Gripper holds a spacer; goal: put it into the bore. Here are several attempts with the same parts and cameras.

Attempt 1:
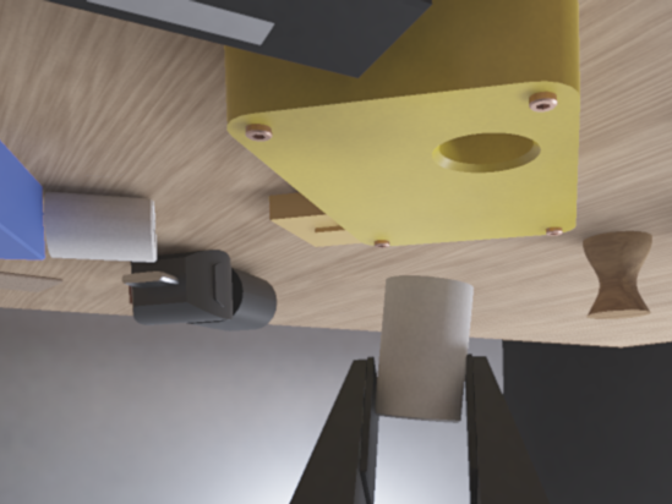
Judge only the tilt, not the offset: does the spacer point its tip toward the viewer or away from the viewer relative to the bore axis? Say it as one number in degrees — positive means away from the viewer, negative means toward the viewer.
-1
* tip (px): (429, 284)
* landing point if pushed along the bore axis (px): (426, 169)

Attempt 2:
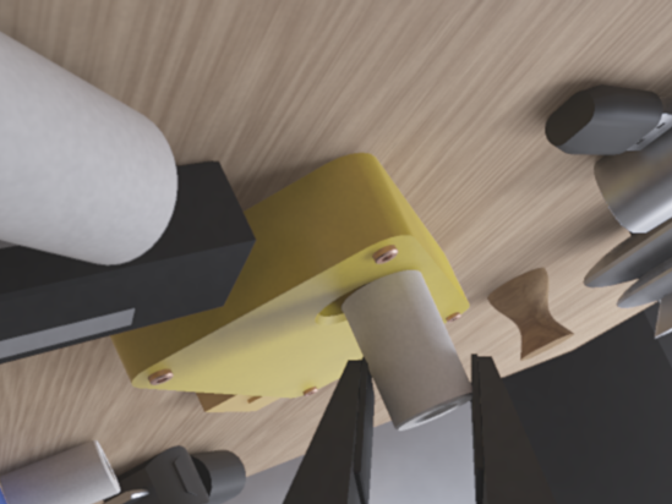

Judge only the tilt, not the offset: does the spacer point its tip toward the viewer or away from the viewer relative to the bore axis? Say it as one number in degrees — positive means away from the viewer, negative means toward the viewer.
2
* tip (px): (382, 292)
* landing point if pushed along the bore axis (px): (380, 290)

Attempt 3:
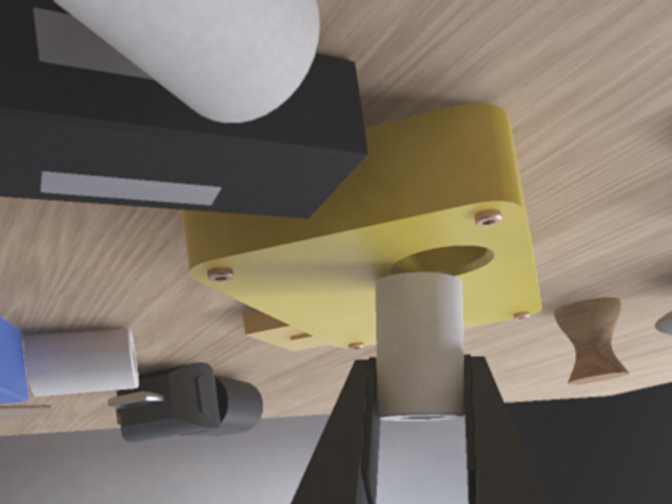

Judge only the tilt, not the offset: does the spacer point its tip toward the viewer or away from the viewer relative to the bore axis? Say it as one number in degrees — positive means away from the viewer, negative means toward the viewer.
-1
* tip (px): (418, 284)
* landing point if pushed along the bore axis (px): (417, 275)

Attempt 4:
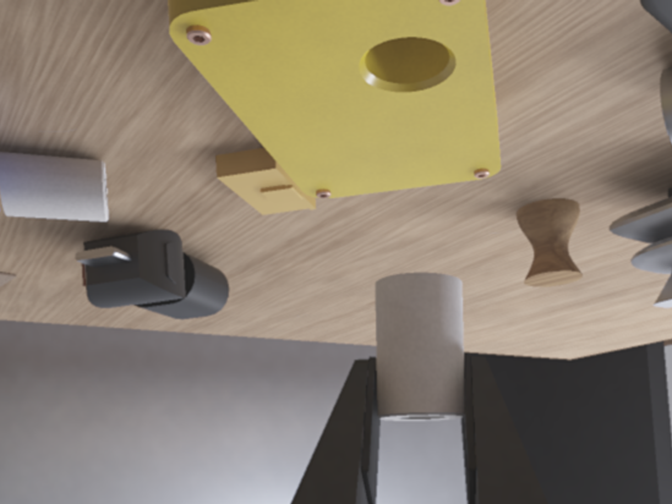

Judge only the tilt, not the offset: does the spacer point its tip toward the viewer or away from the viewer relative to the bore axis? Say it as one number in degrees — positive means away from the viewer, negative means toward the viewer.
0
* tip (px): (418, 284)
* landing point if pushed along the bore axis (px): (402, 56)

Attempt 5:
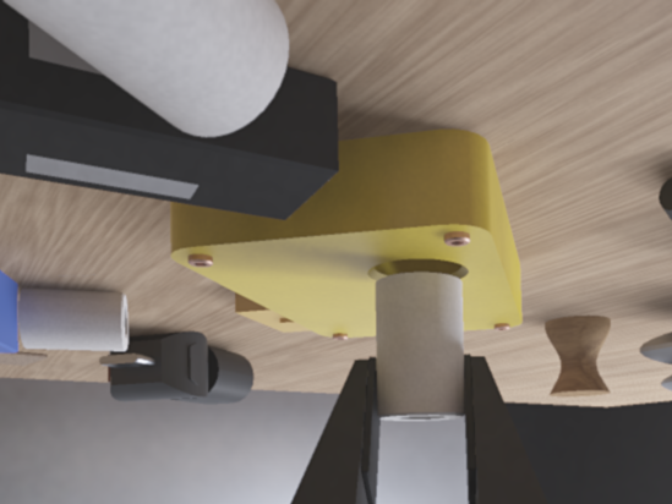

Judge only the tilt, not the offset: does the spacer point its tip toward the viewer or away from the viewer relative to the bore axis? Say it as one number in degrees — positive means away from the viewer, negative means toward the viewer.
0
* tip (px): (418, 284)
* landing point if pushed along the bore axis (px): (418, 273)

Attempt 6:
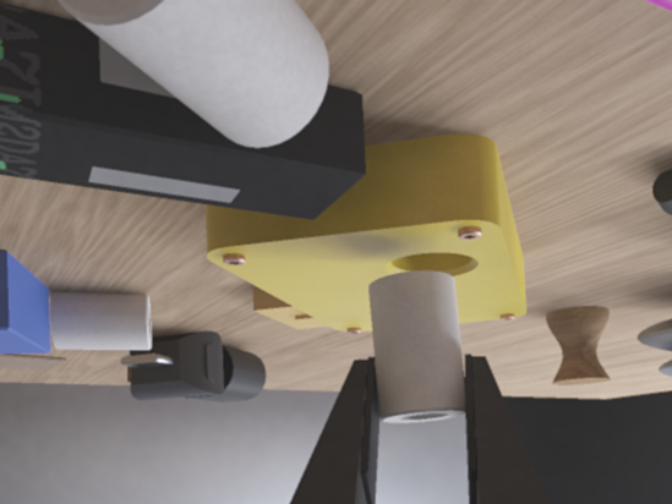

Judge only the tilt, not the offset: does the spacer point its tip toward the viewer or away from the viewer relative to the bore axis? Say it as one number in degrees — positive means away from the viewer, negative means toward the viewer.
2
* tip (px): (411, 284)
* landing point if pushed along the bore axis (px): (409, 252)

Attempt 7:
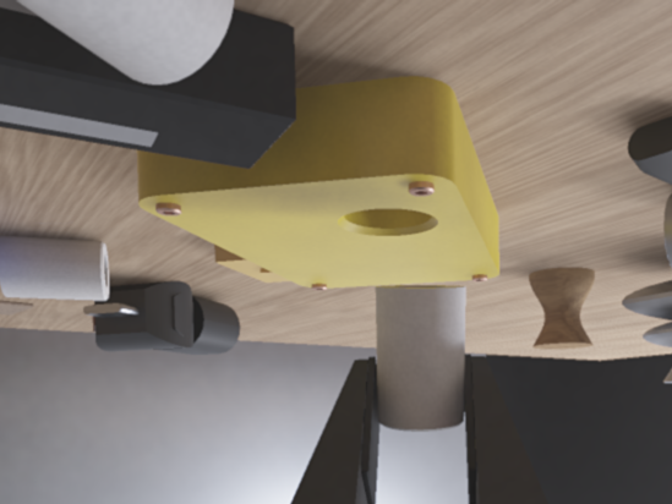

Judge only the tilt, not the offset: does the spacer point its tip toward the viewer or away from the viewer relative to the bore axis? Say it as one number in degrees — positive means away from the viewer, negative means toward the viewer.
-13
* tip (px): (420, 286)
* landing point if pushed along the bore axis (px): (419, 213)

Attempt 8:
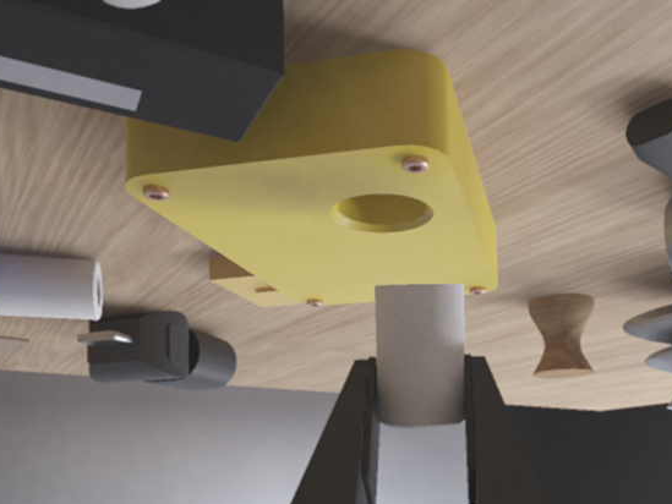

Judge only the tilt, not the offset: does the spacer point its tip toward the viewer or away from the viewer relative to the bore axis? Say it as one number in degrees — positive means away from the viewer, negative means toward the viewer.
-14
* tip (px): (419, 285)
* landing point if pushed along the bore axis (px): (417, 213)
